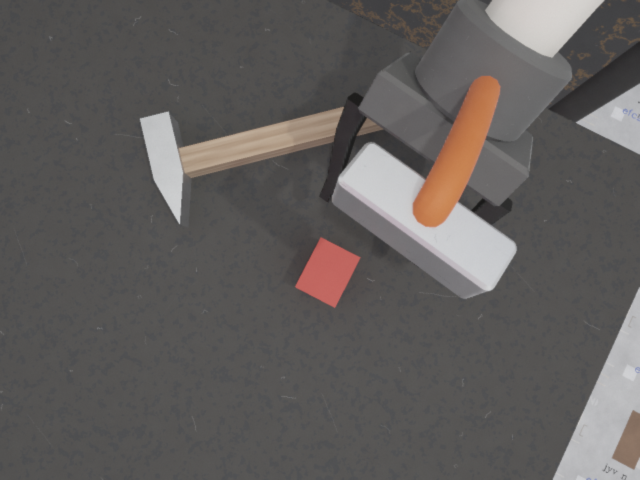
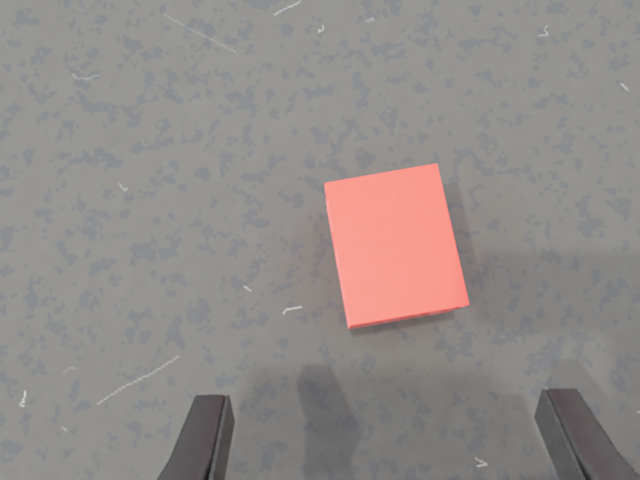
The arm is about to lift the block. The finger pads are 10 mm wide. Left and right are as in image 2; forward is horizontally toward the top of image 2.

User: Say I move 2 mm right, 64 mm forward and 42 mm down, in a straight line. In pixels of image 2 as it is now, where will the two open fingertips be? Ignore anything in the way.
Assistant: (269, 199) and (482, 192)

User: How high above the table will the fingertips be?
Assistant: 9 mm

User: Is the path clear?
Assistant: Yes

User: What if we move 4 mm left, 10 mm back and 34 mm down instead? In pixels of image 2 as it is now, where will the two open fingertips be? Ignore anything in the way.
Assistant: (240, 431) and (483, 427)

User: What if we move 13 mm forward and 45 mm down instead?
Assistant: (261, 352) and (482, 347)

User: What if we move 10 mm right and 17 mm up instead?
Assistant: (264, 417) and (618, 411)

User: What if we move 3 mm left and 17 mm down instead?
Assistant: (233, 401) and (501, 396)
